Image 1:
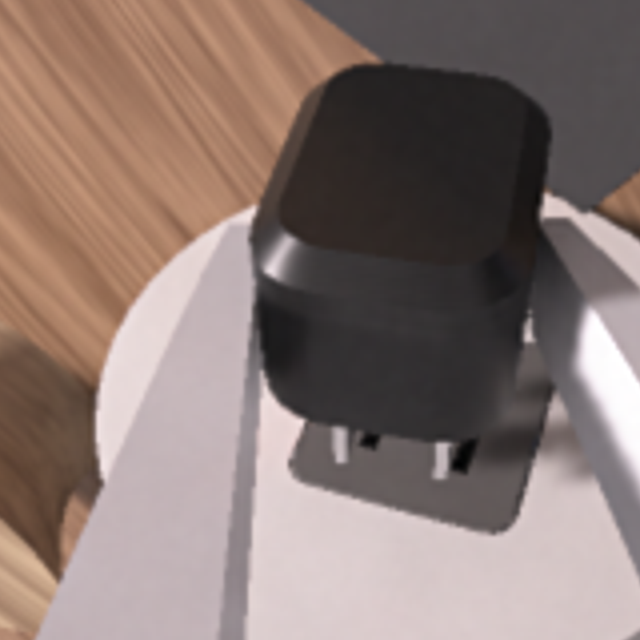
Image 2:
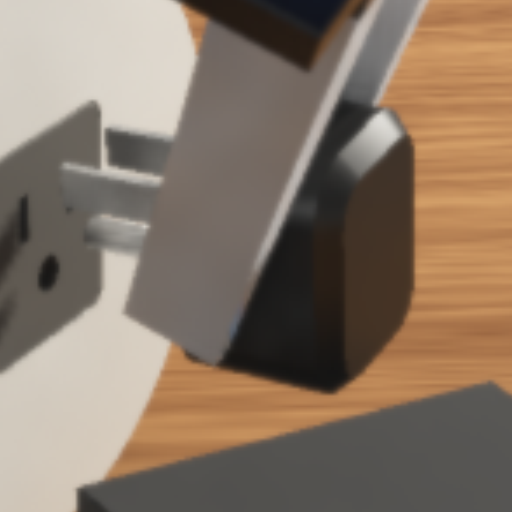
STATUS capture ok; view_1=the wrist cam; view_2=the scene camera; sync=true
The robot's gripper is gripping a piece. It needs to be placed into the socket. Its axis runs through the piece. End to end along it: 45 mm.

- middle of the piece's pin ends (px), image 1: (402, 421)
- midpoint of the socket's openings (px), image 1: (430, 410)
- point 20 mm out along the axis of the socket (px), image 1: (437, 314)
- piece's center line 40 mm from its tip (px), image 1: (408, 192)
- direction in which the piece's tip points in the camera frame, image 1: [0.01, 0.79, 0.62]
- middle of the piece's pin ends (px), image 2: (87, 195)
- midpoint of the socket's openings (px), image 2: (47, 237)
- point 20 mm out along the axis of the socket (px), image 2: (169, 263)
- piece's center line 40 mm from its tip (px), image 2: (344, 249)
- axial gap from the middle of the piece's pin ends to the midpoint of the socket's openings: 0.0055 m
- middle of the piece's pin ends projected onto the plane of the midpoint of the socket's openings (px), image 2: (53, 188)
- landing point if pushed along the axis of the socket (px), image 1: (401, 445)
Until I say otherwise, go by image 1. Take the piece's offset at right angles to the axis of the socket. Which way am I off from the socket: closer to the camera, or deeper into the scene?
Closer to the camera.
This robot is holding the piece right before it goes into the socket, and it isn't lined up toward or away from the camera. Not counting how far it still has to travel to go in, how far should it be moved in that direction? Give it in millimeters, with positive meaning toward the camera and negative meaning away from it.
-6.1 mm
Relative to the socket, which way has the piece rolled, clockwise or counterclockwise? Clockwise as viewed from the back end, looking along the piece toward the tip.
counterclockwise
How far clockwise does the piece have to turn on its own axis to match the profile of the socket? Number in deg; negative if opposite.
7
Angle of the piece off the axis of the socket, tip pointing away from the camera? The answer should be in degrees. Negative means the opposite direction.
-1
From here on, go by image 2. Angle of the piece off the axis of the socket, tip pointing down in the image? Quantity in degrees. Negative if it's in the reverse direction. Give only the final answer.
0
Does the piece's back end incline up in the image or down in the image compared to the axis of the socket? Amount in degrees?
0 degrees
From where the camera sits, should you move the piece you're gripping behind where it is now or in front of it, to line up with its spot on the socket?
Behind
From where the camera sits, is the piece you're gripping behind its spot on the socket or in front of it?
In front
